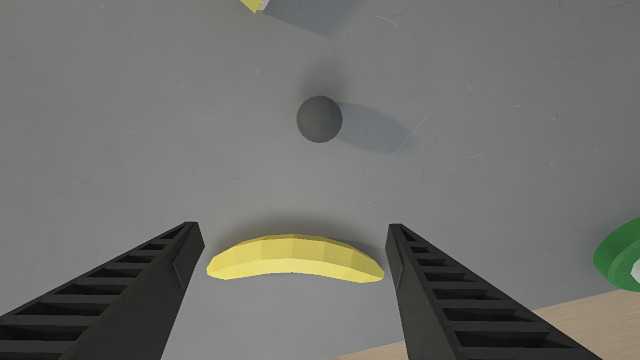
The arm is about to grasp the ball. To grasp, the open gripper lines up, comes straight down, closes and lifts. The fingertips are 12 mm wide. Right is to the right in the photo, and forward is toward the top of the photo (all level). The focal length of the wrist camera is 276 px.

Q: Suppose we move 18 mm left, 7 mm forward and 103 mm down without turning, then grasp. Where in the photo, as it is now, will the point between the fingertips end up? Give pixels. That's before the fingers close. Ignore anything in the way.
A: (281, 117)

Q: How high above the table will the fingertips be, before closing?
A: 21 mm

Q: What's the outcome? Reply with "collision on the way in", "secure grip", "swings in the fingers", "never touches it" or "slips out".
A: collision on the way in
